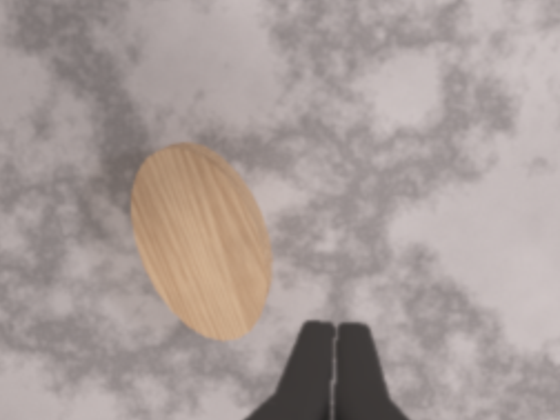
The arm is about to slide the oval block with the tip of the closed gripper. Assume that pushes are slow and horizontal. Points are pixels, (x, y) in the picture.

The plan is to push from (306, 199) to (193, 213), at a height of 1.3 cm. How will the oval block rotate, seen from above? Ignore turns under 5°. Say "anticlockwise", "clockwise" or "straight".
anticlockwise
